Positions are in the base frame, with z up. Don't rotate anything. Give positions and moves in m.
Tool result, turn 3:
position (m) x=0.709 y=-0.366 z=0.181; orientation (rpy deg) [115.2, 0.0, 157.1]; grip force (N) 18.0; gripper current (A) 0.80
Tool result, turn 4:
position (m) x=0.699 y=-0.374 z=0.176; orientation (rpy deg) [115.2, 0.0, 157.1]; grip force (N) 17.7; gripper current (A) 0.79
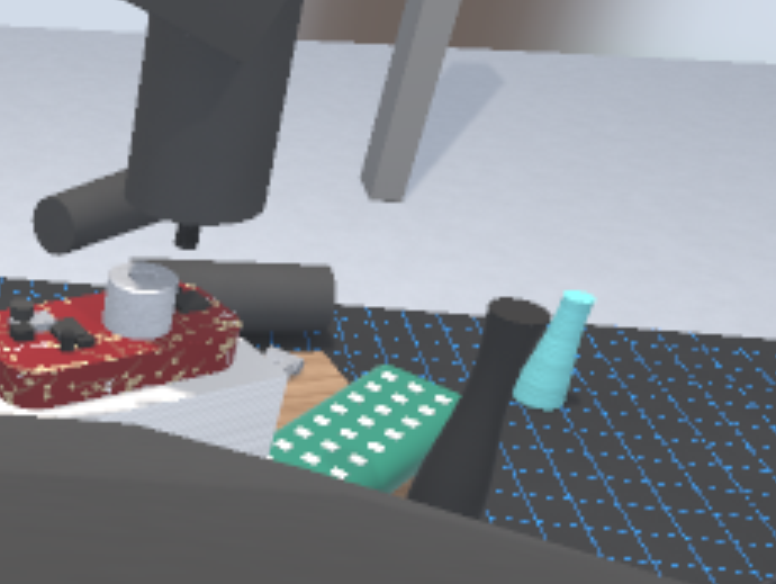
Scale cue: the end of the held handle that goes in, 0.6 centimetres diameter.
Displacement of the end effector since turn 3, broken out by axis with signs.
x=-0.010 y=-0.008 z=-0.005
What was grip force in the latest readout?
17.7 N
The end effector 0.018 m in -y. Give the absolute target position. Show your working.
Now at x=0.699 y=-0.374 z=0.176
Move by x=0.000 y=-0.018 z=0.000
x: 0.699 + 0.000 = 0.699
y: -0.374 - 0.018 = -0.392
z: 0.176 + 0.000 = 0.176
Answer: x=0.699 y=-0.392 z=0.176
